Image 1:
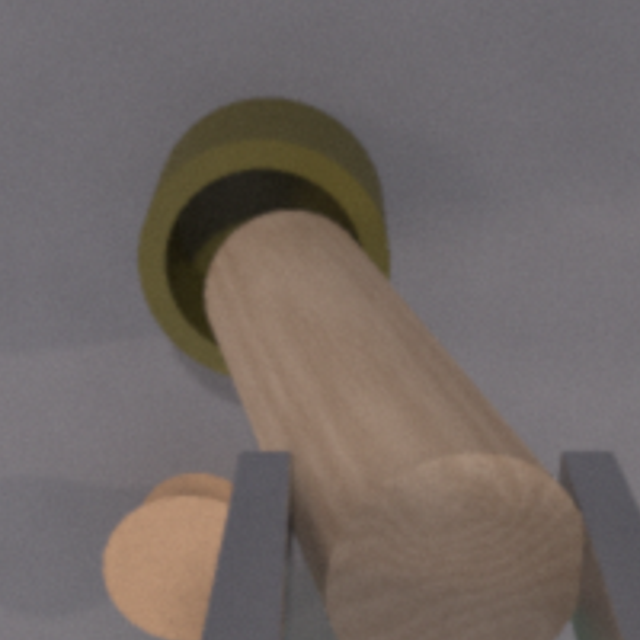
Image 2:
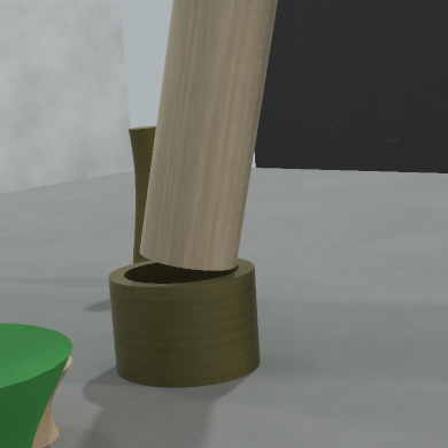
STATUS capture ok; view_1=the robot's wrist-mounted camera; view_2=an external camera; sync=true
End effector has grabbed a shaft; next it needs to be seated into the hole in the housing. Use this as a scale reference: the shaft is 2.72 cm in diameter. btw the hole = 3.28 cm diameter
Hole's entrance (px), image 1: (264, 266)
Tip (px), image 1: (288, 293)
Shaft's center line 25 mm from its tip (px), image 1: (317, 342)
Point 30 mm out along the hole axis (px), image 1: (256, 338)
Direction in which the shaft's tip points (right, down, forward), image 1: [-0.20, -0.43, 0.88]
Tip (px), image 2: (187, 258)
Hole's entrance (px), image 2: (180, 270)
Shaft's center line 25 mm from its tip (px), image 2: (200, 169)
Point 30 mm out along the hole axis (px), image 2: (173, 165)
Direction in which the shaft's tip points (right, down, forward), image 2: [-0.12, 0.96, 0.24]
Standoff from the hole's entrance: 4 mm
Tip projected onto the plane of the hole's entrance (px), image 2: (189, 273)
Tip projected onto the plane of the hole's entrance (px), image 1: (289, 284)
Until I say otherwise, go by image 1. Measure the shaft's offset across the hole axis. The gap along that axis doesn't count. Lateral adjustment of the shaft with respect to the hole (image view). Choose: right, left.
Left
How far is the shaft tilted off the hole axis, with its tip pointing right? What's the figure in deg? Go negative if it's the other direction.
-11
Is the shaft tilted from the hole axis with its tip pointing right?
No
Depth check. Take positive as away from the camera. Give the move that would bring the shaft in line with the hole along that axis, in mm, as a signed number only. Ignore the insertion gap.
-3
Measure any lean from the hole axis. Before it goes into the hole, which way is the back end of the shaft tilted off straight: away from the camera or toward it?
The back end is tilted 5° toward the camera.
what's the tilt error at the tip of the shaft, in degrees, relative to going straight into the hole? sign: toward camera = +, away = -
-5°
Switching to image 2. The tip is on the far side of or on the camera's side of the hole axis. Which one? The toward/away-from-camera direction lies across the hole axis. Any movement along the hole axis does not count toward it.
Camera's side
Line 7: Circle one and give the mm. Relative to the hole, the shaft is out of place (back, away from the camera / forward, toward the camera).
Forward, toward the camera, 5 mm
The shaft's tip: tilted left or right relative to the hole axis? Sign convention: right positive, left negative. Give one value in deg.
-12
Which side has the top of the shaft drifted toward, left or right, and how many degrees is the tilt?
Right, 12°
